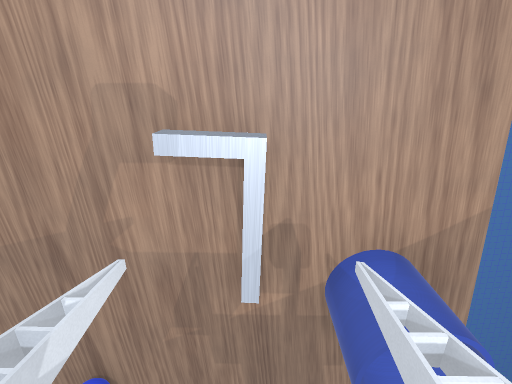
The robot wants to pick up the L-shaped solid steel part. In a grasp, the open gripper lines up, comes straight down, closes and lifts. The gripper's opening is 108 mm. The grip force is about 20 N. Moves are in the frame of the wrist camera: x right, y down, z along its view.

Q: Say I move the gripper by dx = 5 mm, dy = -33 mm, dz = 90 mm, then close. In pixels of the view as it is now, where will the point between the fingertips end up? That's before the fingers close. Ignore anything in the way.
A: (252, 193)

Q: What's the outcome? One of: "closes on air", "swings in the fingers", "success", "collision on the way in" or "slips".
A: success

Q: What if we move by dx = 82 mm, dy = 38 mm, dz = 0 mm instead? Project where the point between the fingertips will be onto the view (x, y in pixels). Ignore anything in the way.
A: (415, 346)

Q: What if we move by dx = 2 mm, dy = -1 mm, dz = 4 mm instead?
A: (245, 260)
